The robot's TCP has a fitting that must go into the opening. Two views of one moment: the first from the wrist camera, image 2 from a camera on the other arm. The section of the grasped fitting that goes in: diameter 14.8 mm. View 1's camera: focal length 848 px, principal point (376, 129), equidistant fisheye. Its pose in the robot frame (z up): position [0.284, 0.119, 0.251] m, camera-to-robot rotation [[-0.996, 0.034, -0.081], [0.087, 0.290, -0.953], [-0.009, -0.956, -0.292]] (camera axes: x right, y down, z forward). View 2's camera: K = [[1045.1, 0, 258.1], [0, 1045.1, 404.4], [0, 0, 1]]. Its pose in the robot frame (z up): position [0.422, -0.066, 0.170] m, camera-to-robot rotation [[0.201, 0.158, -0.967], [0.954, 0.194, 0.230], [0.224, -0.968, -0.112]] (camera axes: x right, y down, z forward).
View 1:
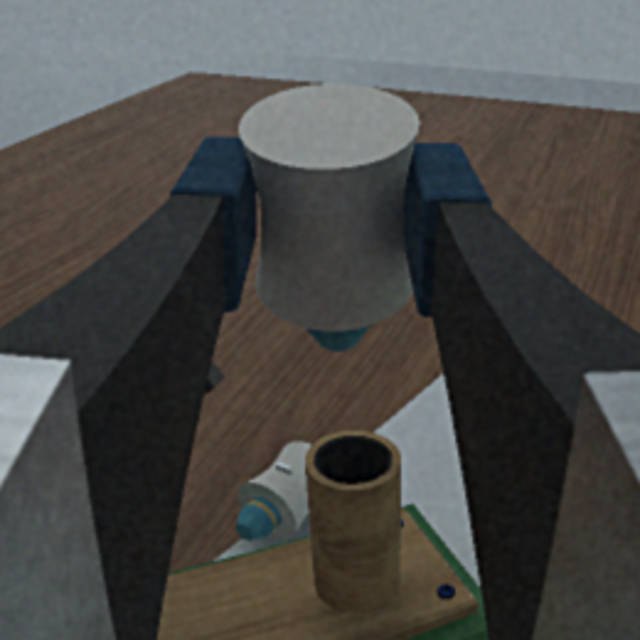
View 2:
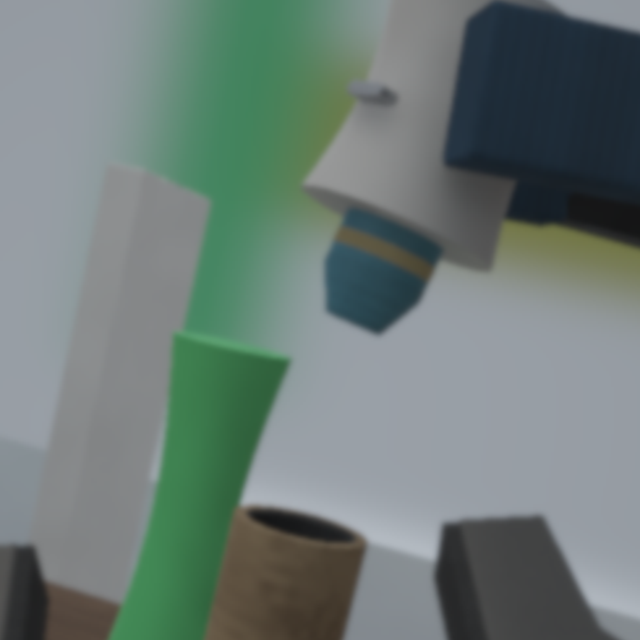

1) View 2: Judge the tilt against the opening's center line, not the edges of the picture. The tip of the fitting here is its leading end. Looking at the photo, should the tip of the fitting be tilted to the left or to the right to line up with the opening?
To the right.

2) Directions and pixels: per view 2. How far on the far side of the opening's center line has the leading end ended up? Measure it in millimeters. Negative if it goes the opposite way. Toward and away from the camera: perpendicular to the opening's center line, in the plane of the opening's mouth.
-2

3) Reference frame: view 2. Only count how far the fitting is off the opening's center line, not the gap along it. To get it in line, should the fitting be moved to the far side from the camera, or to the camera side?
To the far side from the camera, 2 mm.

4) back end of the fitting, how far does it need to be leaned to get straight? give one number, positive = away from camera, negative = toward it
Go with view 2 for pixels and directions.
-2°

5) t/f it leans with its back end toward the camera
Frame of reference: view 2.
false
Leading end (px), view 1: (338, 336)
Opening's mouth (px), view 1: (353, 459)
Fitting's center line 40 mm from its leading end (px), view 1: (330, 155)
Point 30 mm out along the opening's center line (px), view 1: (349, 338)
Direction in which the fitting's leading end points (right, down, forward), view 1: [0.01, 0.88, 0.47]
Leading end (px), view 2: (352, 324)
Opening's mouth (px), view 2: (301, 525)
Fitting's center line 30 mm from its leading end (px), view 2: (442, 127)
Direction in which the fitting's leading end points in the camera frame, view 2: [-0.41, 0.91, 0.08]
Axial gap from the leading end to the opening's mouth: 30 mm
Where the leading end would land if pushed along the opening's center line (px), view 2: (303, 529)
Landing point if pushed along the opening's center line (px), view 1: (342, 459)

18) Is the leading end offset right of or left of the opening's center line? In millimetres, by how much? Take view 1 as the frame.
Left, 2 mm
